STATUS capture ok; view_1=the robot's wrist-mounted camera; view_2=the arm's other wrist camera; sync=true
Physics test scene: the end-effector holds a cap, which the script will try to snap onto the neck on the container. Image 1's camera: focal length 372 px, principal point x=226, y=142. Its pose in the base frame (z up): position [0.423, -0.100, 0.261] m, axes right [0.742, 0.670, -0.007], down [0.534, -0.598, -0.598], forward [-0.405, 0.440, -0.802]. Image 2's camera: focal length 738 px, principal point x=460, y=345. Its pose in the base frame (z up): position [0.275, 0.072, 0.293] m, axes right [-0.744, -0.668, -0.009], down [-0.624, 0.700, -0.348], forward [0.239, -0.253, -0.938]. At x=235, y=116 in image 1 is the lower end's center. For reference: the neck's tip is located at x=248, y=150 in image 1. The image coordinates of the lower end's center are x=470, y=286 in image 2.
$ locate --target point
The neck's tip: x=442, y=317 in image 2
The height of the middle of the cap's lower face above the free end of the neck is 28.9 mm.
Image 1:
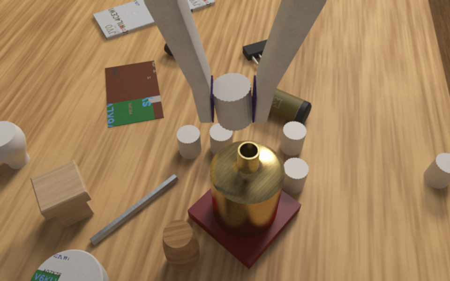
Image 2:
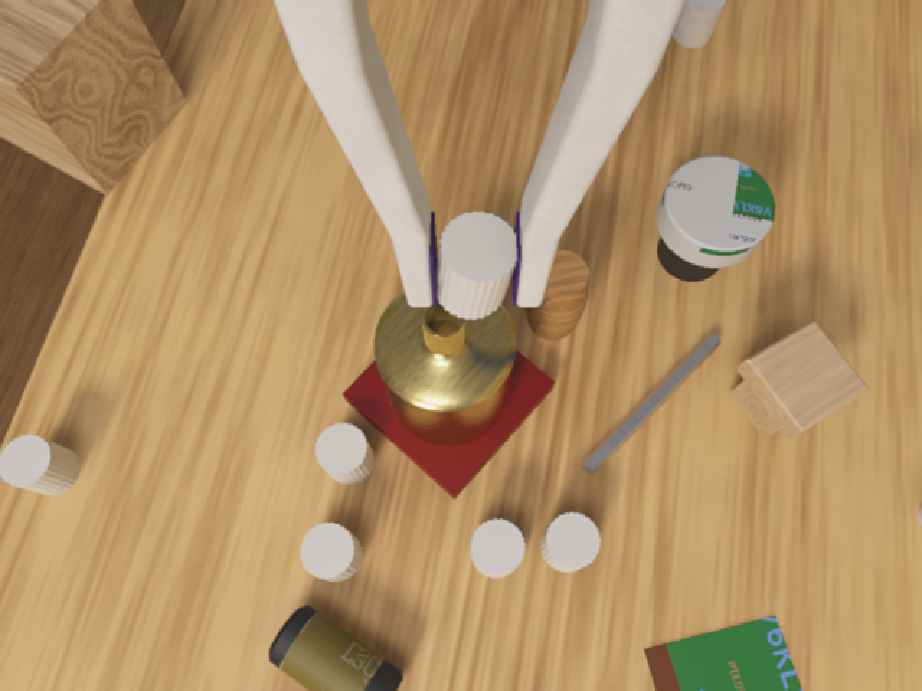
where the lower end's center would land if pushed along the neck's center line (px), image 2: x=469, y=324
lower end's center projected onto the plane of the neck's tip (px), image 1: x=234, y=146

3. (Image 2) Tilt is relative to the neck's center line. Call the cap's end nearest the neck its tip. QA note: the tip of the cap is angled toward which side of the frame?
Left

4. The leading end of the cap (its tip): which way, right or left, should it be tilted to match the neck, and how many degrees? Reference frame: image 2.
Right, 6°
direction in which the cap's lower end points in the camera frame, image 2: [-0.09, 0.36, 0.93]
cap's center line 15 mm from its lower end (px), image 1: x=232, y=98
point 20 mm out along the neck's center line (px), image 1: x=250, y=130
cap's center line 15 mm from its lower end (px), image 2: x=475, y=262
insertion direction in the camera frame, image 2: [0.01, 0.35, 0.94]

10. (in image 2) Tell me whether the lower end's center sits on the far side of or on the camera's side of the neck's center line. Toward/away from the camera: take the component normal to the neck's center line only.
camera's side

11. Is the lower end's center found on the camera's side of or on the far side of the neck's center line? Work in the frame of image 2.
camera's side
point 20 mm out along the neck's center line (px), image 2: x=440, y=291
